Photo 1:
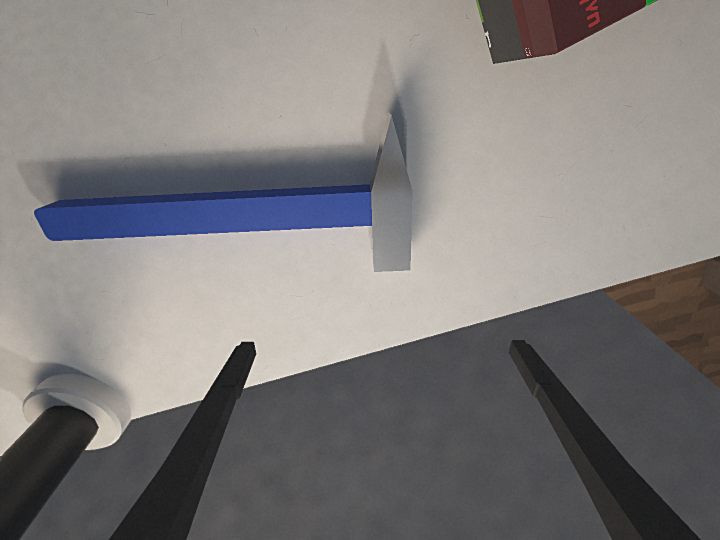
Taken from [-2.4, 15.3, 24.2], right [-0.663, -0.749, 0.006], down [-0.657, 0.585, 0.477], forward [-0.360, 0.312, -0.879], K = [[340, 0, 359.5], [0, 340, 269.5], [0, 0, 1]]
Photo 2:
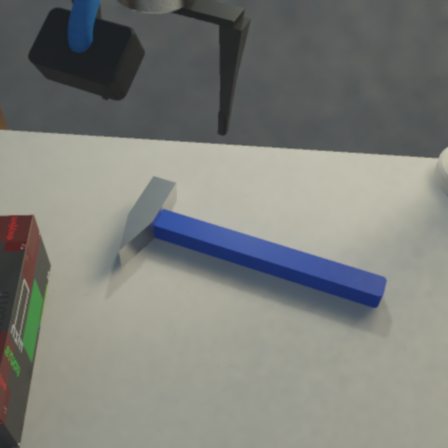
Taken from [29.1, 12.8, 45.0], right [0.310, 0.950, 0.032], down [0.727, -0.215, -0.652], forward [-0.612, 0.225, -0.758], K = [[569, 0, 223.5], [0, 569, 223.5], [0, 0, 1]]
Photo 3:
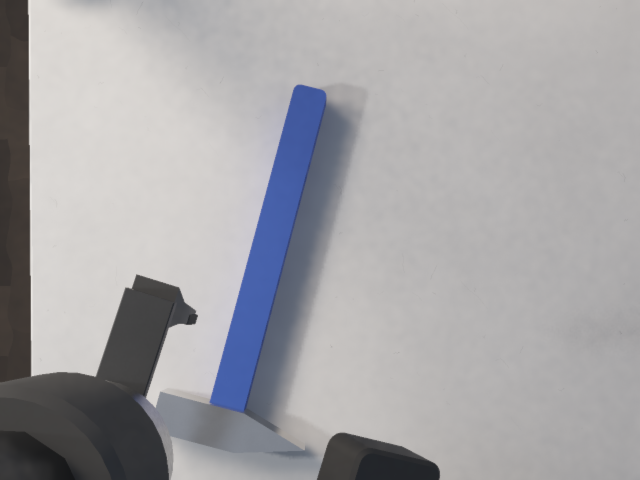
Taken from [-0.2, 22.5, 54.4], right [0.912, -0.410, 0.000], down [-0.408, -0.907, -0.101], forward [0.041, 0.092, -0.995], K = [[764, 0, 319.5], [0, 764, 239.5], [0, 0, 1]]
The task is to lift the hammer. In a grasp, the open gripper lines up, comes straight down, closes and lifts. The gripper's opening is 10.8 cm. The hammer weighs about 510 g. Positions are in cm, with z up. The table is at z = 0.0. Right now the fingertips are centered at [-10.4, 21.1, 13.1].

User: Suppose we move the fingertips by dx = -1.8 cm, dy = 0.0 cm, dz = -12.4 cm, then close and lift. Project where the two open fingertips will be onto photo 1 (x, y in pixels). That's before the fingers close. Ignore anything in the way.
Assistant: [316, 251] and [457, 250]

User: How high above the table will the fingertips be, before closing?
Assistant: 0.7 cm

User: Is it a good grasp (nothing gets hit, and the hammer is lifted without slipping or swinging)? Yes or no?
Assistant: Yes
